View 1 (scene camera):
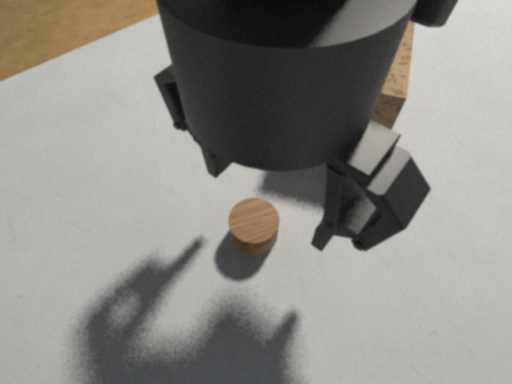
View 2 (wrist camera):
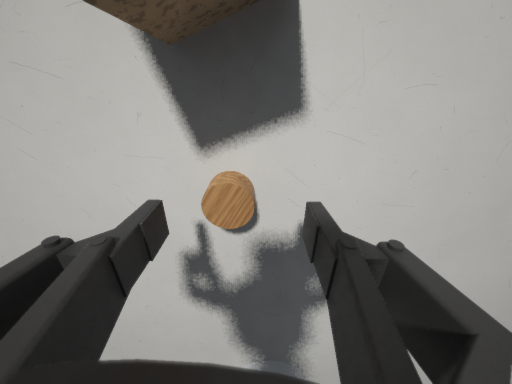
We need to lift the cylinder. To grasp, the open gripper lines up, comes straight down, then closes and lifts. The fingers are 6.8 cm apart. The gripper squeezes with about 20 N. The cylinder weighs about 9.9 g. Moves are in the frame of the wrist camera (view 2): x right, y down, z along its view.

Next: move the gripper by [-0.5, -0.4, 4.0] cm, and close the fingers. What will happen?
It's held firmly, and lifts cleanly.

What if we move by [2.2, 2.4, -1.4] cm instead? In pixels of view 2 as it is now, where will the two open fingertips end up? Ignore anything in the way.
[202, 279] and [362, 281]

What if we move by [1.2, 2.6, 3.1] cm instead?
[205, 252] and [311, 253]
